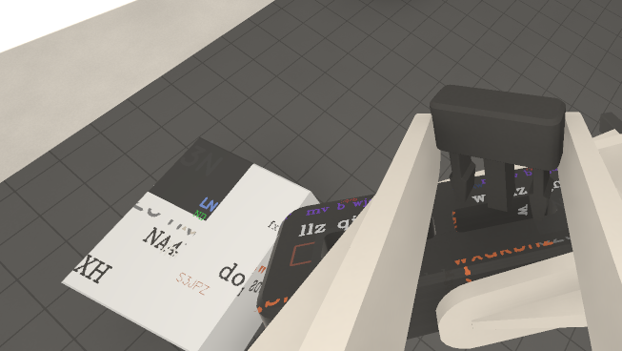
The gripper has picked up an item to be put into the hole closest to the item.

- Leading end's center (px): (501, 200)
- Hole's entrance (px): (504, 211)
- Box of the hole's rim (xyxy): [450, 191, 558, 233]
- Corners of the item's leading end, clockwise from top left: (466, 182), (549, 200), (542, 221), (455, 201)
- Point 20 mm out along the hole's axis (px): (503, 152)
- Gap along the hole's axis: 4.2 mm
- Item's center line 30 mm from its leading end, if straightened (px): (500, 104)
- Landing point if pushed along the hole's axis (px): (502, 212)
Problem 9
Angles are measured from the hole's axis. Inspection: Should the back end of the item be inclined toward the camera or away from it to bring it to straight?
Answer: The back end should be inclined 6° away from the camera.
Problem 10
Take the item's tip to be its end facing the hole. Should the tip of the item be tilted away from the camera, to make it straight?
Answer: No
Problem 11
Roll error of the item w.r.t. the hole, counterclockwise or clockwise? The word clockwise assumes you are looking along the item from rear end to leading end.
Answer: Clockwise
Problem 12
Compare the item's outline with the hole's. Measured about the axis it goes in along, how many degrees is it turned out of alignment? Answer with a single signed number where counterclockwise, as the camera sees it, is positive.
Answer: -34 degrees
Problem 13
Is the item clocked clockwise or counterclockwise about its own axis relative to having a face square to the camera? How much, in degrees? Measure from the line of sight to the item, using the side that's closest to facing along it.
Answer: Clockwise, 21°
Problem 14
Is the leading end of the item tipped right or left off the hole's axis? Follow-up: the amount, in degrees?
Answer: Right, 2°
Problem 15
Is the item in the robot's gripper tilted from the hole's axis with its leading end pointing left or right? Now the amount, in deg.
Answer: Right, 2°
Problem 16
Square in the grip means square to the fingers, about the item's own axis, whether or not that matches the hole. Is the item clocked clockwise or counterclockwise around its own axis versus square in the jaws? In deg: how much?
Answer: Clockwise, 18°
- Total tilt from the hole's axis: 6°
